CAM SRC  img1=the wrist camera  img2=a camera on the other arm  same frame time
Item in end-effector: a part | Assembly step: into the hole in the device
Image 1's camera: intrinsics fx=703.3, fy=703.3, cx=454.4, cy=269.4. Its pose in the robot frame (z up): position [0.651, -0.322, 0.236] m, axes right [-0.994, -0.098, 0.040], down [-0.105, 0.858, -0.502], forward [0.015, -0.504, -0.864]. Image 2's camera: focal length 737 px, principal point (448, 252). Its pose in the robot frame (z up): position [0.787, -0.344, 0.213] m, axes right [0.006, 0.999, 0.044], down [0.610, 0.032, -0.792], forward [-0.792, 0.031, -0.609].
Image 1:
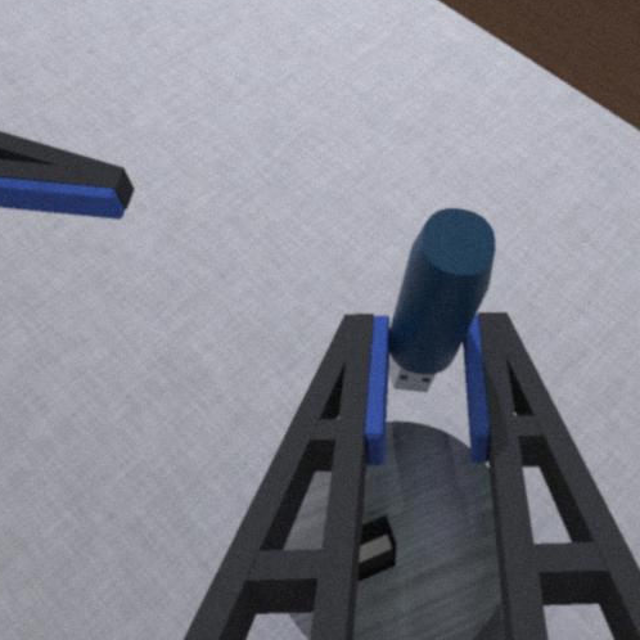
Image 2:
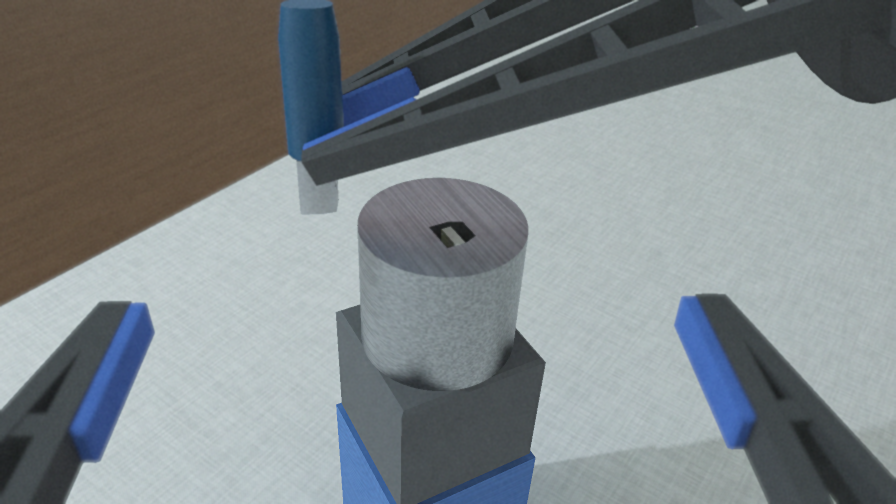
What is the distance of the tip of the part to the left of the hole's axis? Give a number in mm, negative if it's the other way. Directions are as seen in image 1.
-10.5
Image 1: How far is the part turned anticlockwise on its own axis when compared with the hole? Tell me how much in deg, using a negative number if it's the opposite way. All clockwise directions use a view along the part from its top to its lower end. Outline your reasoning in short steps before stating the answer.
Across its lower end, its midline runs from (388, 367) to (435, 373)
Matched to the hole, that would run from (389, 377) to (433, 363)
So it's rolled about 25° clockwise
Answer: -25
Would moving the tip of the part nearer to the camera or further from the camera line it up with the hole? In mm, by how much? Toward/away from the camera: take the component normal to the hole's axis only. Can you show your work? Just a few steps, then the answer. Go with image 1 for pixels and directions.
Image 1: lower end at (411, 370), hole at (369, 549)
Image 2: lower end at (320, 206), hole at (453, 232)
Let g be the gap along the axis, d the offset away from image 1's camera, and s the offset to the right in image 1
s ≈ 10.5 mm
In image 1 it looks 22.6 mm out along the axis: 0.16 g + 0.95 d - 0.27 s = 22.6
In image 2 it looks 3.8 mm out along the axis: 0.81 g - 0.19 d + 0.56 s = 3.8
Solving: g = 3.6 mm, d = 26.2 mm
Answer: nearer, 26.2 mm
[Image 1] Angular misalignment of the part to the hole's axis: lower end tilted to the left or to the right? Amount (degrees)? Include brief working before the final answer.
Lower end at (411, 370)
30 mm back along its center line: (443, 285)
If it were straight, that would be at (408, 284)
The difference has a component of 34.0 px to the right
At about 7.57 px/mm, that's 34.0 / 7.57 = 4.5 mm
Its top leans asin(4.5 / 30) = 9° that way, so its lower end points to the left
Answer: left, 9°
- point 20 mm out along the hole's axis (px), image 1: (359, 524)
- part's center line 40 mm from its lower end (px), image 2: (307, 9)
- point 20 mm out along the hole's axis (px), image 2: (458, 149)
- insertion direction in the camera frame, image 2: [-0.04, 0.79, 0.61]
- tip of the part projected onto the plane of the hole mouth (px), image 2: (321, 220)
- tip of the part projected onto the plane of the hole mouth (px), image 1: (412, 378)
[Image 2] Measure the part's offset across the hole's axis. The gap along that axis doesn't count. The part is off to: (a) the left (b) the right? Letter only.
a
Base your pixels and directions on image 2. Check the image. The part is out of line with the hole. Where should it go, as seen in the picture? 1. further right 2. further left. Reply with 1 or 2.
1
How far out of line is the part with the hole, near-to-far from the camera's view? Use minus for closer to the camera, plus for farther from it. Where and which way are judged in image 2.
+4.7 mm
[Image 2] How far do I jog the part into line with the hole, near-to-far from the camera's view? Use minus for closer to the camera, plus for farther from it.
-4.7 mm
